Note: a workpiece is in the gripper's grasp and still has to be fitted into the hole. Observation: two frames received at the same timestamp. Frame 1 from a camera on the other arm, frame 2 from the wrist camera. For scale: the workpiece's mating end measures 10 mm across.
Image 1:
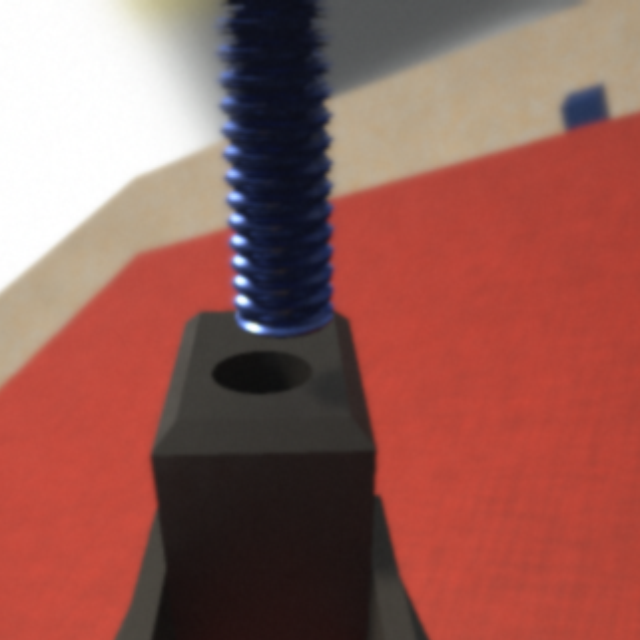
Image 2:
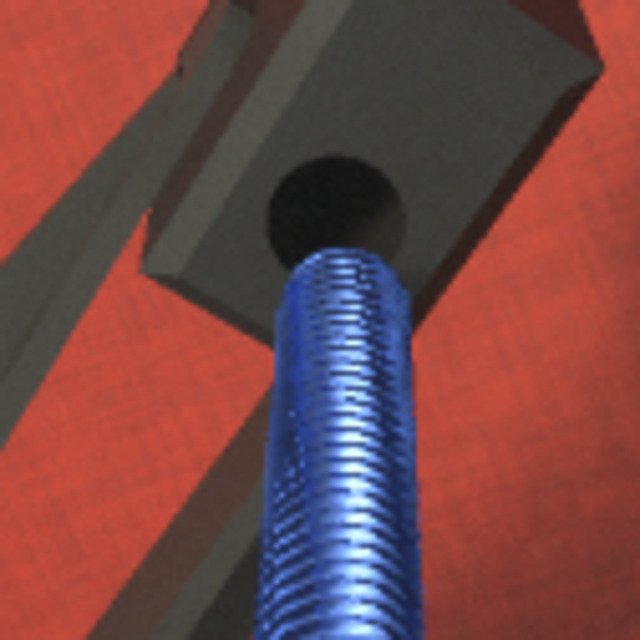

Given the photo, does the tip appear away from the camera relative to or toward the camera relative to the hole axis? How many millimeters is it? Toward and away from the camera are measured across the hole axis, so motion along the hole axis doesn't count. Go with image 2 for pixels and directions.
away, 3.7 mm
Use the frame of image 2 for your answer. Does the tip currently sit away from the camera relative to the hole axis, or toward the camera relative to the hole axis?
away
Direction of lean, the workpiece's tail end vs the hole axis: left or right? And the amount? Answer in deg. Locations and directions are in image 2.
left, 1°
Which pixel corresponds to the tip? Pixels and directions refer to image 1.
[284, 320]
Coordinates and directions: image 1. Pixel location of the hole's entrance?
[262, 371]
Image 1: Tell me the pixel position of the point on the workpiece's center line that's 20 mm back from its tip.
[275, 93]
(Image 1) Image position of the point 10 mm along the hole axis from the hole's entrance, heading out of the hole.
[258, 279]
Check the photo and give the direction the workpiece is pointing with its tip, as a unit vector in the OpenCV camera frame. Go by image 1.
[0.02, 0.83, 0.56]
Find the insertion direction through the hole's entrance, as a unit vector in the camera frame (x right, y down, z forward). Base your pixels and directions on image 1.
[0.01, 0.83, 0.55]
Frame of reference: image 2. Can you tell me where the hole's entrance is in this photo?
[335, 223]
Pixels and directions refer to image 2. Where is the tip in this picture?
[344, 305]
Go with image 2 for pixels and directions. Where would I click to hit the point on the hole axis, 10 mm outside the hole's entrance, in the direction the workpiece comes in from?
[337, 276]
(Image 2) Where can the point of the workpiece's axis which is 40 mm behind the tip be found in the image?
[340, 595]
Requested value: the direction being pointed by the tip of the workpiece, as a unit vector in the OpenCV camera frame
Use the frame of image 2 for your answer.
[-0.01, -0.59, 0.81]
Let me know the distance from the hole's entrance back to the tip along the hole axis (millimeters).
6.8 mm
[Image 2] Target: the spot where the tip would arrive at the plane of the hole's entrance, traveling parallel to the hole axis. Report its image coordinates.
[343, 269]
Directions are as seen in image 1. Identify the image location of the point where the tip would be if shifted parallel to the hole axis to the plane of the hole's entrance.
[286, 382]
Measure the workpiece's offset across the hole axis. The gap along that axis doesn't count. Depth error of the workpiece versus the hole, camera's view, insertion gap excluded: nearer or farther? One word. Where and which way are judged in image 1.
nearer
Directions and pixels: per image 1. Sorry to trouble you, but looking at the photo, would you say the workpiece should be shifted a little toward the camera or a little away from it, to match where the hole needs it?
away
